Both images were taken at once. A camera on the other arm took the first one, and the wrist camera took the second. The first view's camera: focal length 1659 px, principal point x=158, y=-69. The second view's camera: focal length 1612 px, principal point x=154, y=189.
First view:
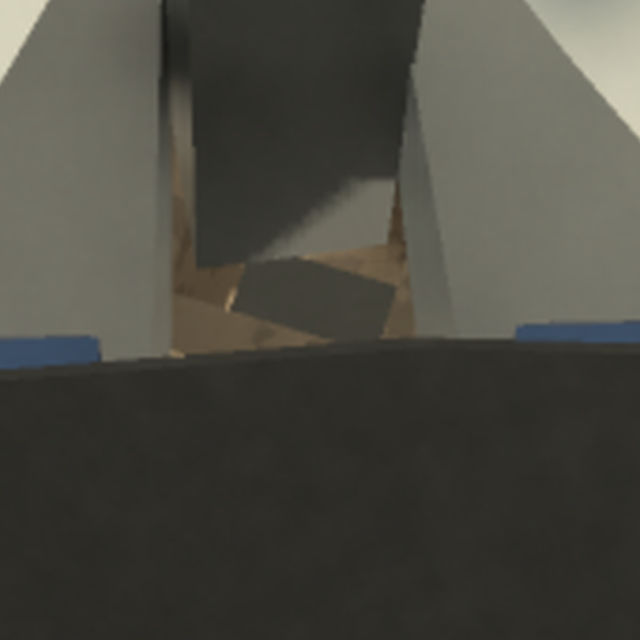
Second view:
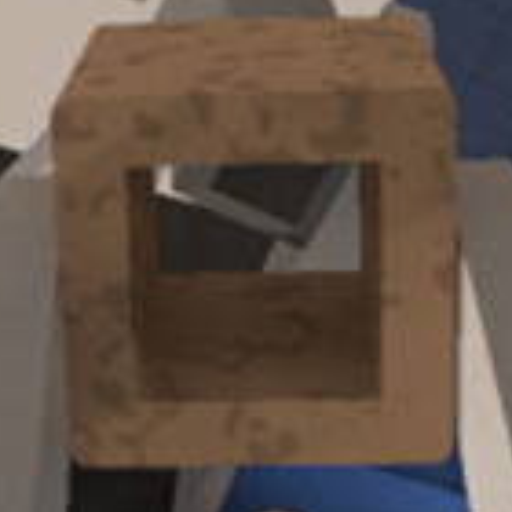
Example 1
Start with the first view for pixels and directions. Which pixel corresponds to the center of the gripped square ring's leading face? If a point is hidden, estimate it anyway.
x=301, y=223

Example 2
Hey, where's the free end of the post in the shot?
x=273, y=191

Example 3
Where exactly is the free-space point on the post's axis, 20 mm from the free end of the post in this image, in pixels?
x=266, y=357

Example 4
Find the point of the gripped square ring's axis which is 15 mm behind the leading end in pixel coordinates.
x=309, y=328

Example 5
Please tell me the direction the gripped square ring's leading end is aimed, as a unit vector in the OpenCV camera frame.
[-0.11, -0.58, -0.81]

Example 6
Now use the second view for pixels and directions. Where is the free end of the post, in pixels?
x=274, y=167

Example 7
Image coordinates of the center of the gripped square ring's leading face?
x=256, y=175

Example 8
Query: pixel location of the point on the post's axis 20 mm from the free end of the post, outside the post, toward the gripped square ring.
x=297, y=307

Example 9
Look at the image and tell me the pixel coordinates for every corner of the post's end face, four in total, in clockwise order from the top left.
x=252, y=104, x=341, y=145, x=295, y=227, x=208, y=188

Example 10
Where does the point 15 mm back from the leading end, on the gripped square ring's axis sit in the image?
x=255, y=259

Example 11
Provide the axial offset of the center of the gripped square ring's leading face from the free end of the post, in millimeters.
4.6 mm

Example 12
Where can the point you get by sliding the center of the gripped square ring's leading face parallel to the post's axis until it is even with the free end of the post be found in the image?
x=253, y=149

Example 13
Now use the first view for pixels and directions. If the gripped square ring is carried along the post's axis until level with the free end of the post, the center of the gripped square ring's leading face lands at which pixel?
x=304, y=179

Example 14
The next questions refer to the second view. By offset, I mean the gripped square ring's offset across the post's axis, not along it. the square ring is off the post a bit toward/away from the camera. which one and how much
toward, 1.4 mm

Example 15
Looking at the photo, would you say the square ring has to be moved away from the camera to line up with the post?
Yes

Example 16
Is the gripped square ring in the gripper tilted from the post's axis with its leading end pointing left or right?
right

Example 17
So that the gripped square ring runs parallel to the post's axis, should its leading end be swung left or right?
left

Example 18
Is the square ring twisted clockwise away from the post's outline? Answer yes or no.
No

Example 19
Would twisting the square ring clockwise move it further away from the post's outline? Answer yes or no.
No

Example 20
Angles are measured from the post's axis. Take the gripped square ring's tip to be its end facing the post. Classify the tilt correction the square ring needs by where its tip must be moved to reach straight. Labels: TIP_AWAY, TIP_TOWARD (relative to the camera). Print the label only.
TIP_TOWARD

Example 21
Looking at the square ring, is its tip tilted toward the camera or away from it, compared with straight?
away
